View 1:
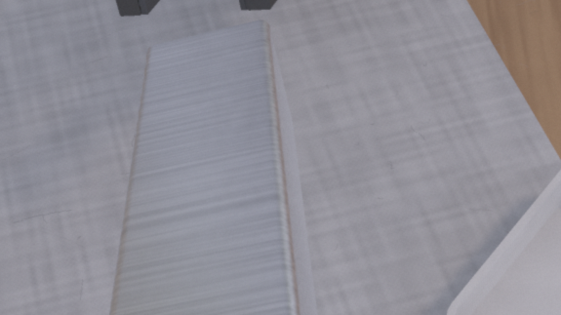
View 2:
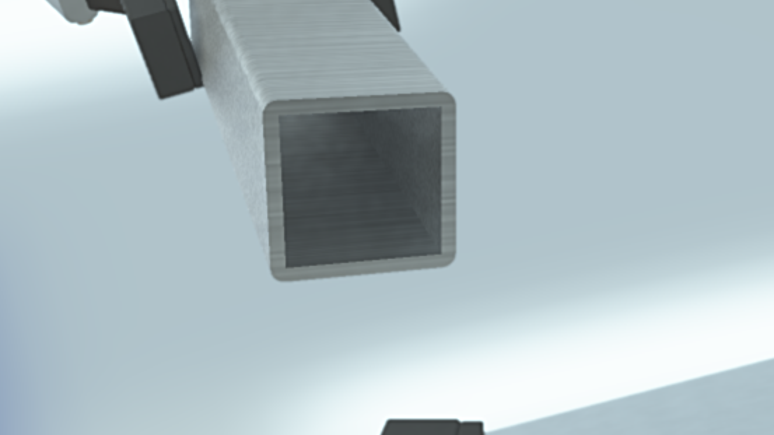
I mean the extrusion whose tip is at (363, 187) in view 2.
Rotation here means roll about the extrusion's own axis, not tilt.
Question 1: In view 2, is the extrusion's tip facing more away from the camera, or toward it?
Toward
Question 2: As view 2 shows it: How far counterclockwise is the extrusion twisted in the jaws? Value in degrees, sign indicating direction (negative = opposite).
-14
